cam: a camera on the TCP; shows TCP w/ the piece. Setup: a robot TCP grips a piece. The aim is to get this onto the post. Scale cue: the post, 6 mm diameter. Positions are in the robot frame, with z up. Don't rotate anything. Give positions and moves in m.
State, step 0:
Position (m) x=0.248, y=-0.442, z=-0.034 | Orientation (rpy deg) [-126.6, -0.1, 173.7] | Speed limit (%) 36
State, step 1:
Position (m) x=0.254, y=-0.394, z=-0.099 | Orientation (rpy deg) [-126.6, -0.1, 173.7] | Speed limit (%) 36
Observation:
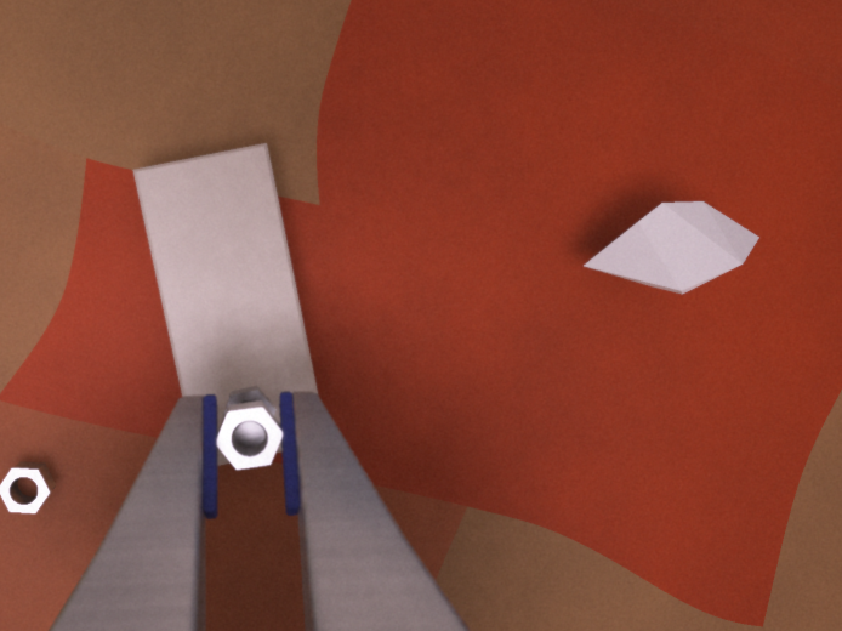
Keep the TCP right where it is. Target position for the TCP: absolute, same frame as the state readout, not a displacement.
x=0.254, y=-0.394, z=-0.099

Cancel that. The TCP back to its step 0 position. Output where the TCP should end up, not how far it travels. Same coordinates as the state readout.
x=0.248, y=-0.442, z=-0.034
